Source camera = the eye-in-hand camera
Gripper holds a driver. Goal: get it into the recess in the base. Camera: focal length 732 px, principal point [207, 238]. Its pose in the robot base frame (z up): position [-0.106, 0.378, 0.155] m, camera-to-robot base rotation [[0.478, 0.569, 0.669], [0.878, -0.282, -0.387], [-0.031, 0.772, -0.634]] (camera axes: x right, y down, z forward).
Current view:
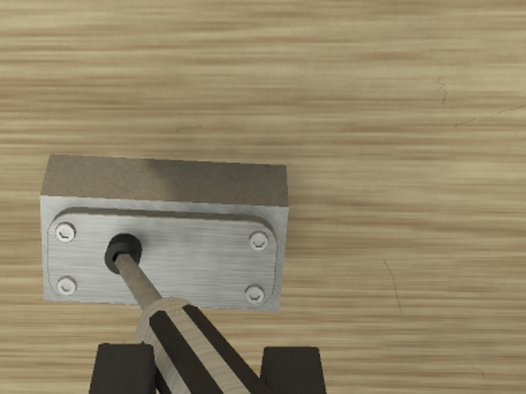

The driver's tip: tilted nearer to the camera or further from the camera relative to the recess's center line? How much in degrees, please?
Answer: further, 14°
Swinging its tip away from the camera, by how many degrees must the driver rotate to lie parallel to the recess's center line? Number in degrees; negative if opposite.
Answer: -14
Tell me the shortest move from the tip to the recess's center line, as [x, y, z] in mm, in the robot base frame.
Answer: [0.1, -1.1, 0.3]
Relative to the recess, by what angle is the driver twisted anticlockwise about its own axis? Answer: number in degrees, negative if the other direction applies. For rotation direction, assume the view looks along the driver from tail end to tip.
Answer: 2
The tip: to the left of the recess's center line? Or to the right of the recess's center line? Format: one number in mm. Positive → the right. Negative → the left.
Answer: 0.7
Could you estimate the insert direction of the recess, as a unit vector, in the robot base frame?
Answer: [0.42, -0.25, -0.87]
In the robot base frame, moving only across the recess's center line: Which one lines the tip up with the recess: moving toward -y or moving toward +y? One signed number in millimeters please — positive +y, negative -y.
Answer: -1.1
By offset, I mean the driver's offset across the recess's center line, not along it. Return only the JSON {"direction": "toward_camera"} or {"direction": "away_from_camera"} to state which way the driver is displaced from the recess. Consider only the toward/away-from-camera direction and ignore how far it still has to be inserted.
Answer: {"direction": "toward_camera"}
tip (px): [123, 262]
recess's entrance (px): [122, 259]
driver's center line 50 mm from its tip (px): [162, 319]
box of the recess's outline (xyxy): [112, 250, 131, 267]
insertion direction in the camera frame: [0.01, -0.36, 0.93]
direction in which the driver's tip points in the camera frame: [-0.26, -0.20, 0.94]
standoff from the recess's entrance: 3.6 mm
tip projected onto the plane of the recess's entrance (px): [125, 256]
